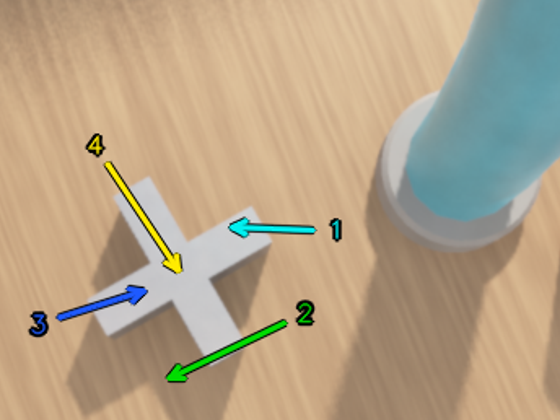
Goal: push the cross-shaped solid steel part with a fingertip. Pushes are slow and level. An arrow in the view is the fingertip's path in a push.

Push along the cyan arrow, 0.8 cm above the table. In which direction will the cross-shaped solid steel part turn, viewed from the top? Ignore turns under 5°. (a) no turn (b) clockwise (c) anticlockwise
c
